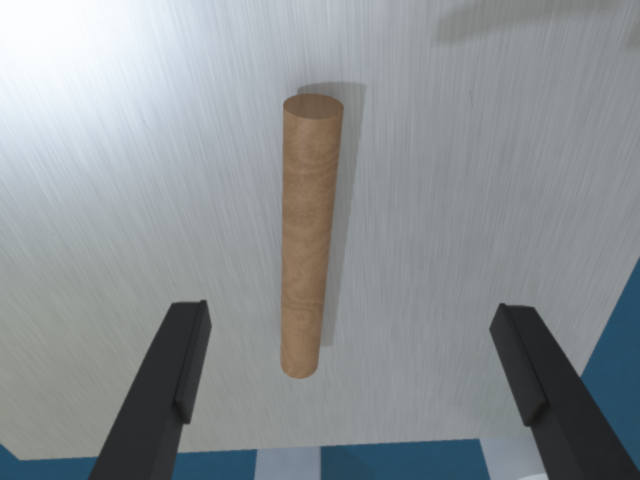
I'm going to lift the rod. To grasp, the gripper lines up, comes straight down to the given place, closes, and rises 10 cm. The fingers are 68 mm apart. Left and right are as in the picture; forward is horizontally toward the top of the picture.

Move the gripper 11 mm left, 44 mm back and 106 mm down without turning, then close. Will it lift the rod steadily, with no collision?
No

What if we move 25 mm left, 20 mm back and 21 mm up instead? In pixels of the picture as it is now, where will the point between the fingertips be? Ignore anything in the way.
(245, 441)

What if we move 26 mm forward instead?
(358, 230)

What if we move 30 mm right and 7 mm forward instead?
(484, 293)
